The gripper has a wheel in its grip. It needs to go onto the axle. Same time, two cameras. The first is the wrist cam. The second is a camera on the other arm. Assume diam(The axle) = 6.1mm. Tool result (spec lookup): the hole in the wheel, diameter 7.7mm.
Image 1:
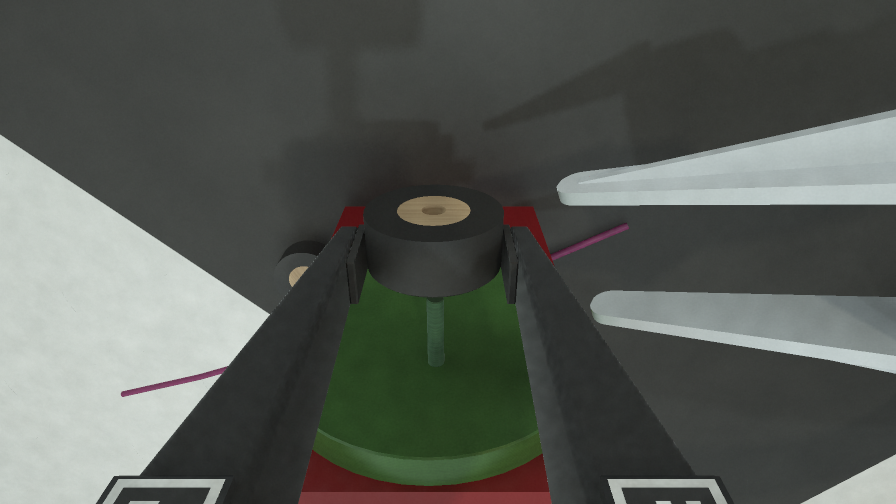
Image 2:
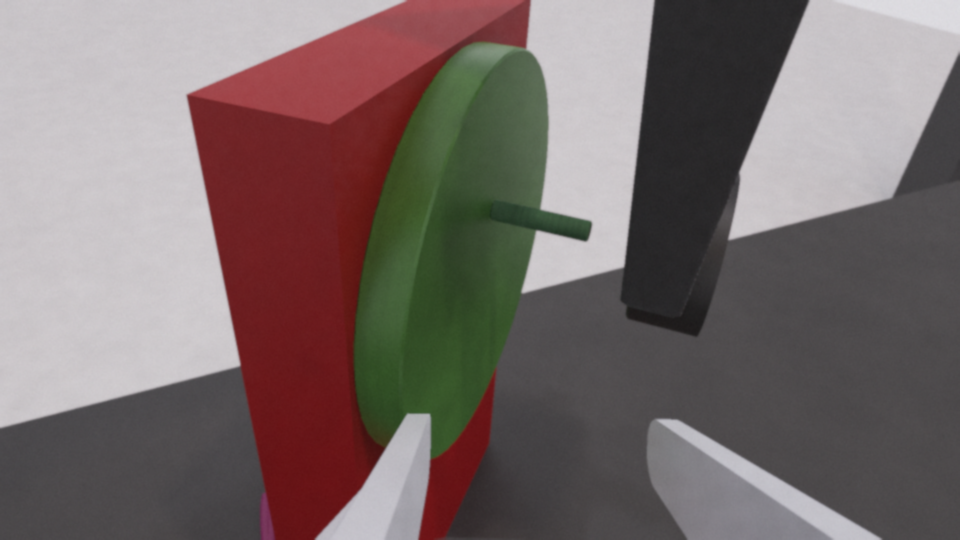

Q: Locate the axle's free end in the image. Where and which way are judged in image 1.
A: (435, 298)
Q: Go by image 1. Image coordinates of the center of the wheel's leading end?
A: (434, 262)
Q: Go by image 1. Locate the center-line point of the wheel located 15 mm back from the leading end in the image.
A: (433, 220)
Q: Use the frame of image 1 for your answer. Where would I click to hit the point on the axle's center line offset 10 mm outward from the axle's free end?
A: (434, 273)
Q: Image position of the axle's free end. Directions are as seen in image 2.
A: (589, 231)
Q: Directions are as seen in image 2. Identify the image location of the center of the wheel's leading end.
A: (645, 239)
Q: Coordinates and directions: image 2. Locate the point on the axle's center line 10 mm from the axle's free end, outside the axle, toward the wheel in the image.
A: (626, 240)
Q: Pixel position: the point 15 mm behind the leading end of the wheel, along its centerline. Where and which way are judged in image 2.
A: (702, 252)
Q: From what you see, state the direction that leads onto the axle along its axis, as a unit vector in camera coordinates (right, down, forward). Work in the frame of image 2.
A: [-0.94, -0.24, 0.26]
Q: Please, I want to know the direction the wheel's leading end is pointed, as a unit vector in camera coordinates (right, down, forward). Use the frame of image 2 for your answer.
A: [-0.94, -0.24, 0.26]
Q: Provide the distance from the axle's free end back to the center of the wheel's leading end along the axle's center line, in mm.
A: 15 mm
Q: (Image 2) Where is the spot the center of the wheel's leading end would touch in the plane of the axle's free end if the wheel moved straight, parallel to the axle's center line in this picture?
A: (590, 227)
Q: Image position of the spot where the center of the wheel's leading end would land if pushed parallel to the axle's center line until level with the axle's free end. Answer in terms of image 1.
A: (435, 300)
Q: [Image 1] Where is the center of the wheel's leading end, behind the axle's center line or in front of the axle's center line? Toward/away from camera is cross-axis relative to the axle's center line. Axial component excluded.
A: In front
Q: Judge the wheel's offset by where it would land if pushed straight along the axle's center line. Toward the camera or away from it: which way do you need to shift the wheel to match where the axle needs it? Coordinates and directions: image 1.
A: Away
